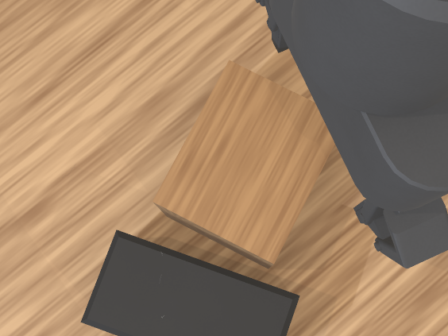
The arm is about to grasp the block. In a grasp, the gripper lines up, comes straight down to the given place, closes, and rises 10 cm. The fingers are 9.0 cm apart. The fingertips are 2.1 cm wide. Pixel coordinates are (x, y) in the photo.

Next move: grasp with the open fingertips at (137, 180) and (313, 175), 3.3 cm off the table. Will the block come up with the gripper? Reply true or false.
false
